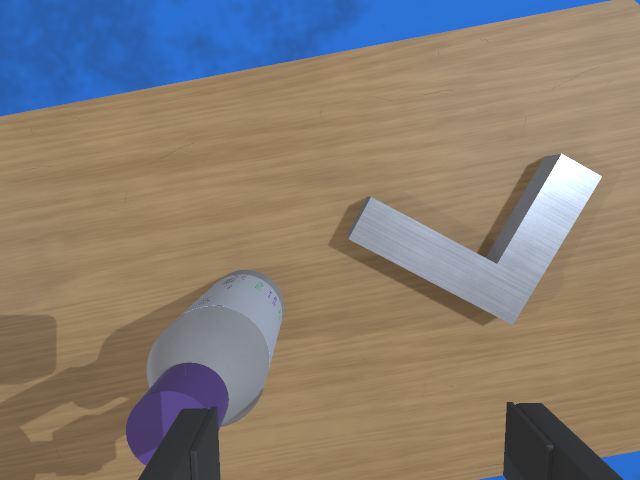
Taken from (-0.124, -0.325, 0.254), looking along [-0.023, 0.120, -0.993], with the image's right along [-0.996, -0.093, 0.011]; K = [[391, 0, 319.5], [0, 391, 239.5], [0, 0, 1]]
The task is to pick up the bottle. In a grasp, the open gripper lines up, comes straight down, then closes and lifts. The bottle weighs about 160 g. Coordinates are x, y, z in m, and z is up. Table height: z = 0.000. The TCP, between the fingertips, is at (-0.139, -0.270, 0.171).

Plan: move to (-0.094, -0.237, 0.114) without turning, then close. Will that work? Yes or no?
Yes
